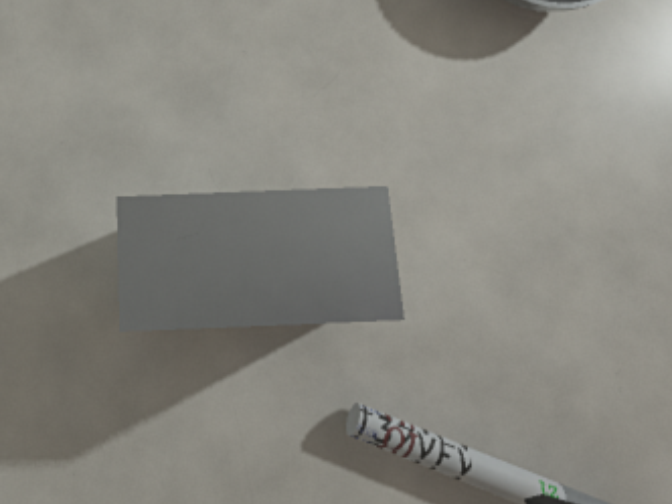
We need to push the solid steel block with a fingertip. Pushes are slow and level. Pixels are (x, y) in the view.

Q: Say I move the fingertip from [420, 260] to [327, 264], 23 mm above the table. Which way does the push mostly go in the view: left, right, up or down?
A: left

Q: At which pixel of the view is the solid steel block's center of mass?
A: [242, 264]

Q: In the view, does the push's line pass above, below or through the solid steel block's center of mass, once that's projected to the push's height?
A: Through it

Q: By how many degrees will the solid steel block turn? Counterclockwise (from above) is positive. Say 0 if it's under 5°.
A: 0
